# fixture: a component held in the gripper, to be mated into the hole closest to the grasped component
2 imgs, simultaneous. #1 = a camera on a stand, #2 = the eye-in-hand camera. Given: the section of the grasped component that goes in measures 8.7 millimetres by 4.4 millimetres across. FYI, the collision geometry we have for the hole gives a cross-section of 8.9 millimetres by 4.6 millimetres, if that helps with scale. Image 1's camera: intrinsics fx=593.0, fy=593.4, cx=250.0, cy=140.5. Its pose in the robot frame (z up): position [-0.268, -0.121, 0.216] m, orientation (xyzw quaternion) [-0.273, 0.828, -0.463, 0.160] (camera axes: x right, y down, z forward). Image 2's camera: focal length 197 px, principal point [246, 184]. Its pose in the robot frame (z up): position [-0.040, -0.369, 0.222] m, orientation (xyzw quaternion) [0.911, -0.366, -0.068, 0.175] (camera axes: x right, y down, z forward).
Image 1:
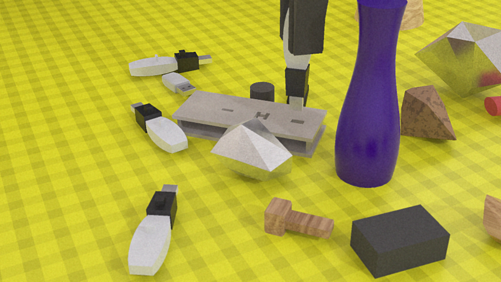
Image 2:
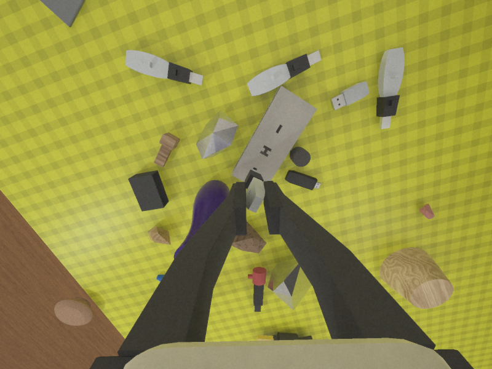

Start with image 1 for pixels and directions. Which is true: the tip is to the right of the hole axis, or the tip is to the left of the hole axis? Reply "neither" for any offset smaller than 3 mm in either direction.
neither
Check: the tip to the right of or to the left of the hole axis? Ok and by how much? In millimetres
1.2 mm left
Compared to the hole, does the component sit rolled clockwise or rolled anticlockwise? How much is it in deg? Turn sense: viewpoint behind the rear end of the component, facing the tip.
Unclear from this view: probably between 5 degrees clockwise and 25 degrees anticlockwise. A closer look or another angle would help.
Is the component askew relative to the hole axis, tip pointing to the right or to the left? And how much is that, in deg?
0 degrees
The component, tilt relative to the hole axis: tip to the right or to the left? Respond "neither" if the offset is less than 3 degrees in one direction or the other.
neither
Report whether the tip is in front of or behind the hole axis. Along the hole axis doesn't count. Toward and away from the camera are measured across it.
In front
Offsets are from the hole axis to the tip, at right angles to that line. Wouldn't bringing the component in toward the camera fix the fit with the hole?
No
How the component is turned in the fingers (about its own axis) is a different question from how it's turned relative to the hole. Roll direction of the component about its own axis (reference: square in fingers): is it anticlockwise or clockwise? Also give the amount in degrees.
Unclear from this view: probably between 44 degrees clockwise and 14 degrees clockwise. I'd look again from closer, or from another side.
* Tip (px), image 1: [296, 109]
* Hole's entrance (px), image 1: [297, 121]
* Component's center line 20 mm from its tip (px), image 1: [297, 82]
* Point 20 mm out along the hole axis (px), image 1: [298, 95]
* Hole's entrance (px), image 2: [253, 171]
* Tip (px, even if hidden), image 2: [252, 173]
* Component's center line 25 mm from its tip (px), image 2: [253, 181]
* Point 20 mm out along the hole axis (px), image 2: [254, 177]
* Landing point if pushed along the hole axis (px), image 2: [252, 170]
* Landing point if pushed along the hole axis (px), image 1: [295, 122]
